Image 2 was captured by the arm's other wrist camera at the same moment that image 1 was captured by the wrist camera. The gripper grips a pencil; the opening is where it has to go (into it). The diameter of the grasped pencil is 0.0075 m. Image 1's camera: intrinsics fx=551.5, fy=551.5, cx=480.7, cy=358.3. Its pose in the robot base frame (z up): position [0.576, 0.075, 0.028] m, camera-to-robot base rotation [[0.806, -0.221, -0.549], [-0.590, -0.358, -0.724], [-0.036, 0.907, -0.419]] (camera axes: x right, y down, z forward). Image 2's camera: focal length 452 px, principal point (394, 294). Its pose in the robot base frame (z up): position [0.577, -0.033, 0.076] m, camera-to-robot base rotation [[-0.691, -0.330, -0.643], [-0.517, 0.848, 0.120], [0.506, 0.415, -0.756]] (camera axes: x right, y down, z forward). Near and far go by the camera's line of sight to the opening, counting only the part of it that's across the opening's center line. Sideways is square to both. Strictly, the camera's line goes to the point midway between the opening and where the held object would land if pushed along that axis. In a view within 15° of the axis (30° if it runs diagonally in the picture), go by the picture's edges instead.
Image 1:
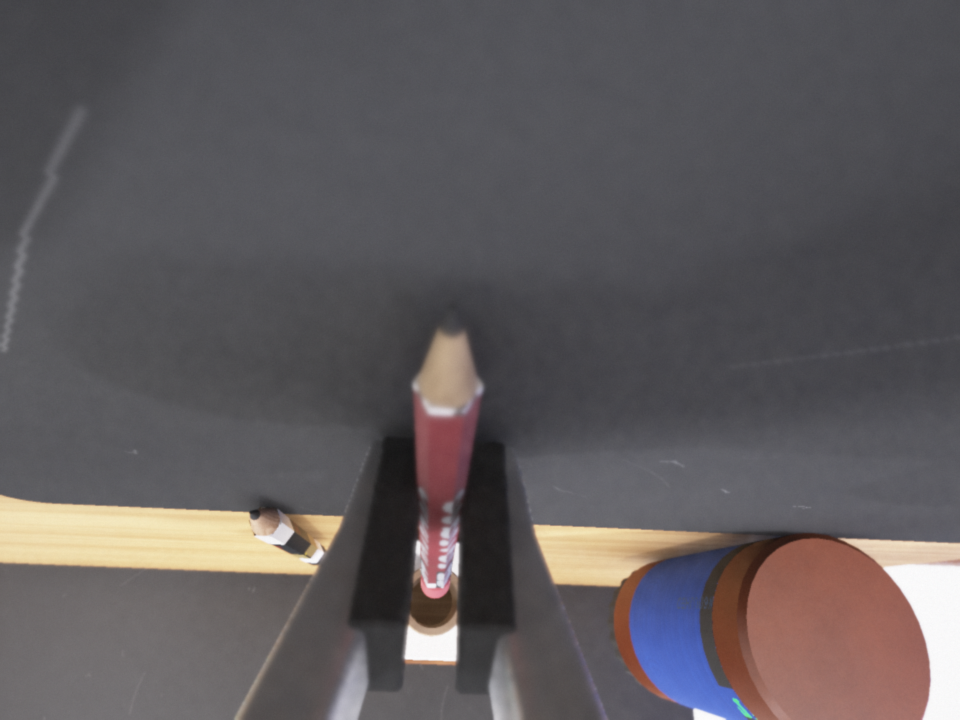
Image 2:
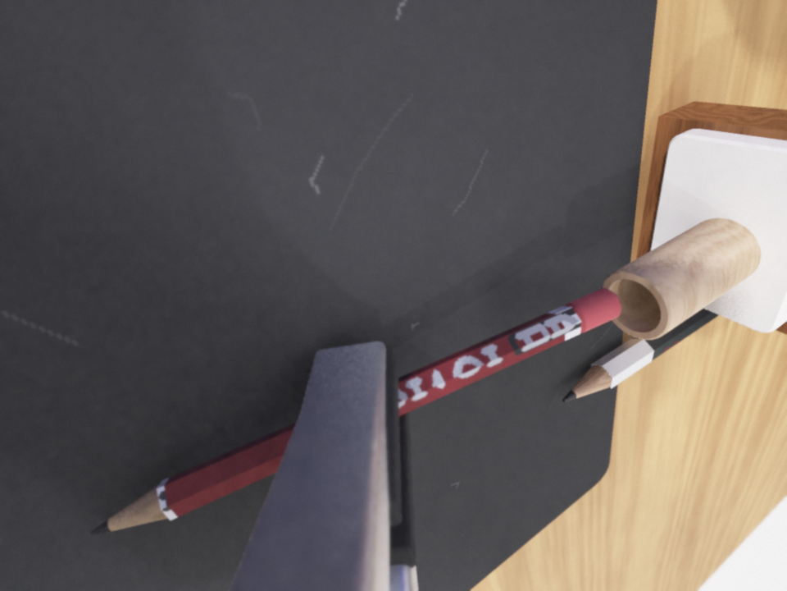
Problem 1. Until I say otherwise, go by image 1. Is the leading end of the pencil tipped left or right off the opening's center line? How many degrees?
Right, 1.2°
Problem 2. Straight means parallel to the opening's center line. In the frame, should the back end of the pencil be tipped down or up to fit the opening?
down
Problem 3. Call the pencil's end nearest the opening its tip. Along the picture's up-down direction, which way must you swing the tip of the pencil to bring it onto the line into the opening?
Upward
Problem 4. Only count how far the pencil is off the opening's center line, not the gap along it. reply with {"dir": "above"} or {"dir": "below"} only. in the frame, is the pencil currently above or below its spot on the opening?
{"dir": "above"}
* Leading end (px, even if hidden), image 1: (435, 583)
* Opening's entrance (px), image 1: (433, 599)
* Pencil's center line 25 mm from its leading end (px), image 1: (436, 560)
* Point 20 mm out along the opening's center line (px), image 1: (435, 598)
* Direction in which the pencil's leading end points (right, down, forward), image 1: [-0.08, 0.55, 0.83]
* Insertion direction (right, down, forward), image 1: [-0.10, 0.41, 0.90]
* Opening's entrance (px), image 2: (632, 306)
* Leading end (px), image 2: (612, 301)
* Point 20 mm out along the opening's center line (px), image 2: (571, 344)
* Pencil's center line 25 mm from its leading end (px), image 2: (522, 341)
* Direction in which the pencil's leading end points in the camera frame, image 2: [0.91, -0.36, 0.21]
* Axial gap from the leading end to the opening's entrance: 2.1 mm
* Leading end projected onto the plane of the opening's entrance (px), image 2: (618, 297)
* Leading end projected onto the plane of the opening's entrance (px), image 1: (435, 584)
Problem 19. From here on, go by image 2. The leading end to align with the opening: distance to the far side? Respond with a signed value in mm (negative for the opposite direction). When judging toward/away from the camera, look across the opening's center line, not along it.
-2.1
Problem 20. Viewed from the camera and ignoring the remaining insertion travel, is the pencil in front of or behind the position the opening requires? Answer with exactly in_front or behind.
behind
